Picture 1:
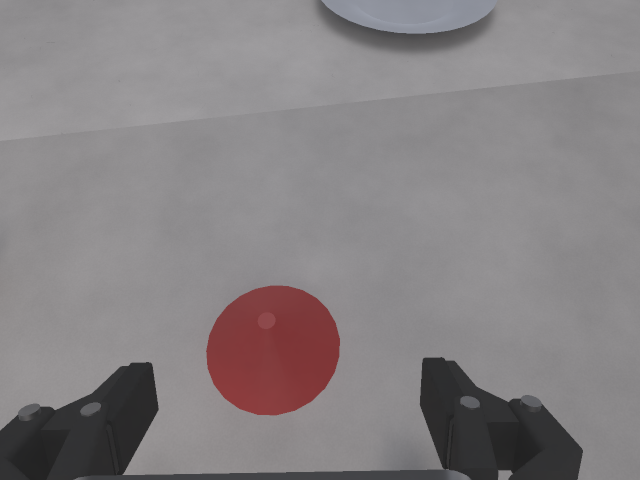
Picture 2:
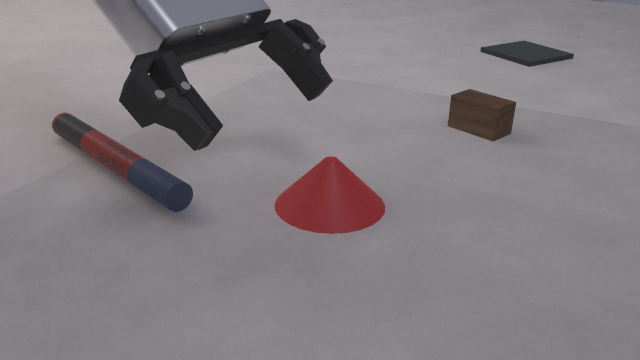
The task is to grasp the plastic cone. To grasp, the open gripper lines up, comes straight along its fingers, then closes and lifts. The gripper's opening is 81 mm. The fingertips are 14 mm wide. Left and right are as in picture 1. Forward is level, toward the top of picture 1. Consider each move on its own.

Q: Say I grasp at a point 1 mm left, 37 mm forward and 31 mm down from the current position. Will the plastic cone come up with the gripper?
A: No.

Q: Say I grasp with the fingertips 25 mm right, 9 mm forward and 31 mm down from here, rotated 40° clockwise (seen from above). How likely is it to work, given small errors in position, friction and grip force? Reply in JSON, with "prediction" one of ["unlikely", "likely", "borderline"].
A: {"prediction": "unlikely"}
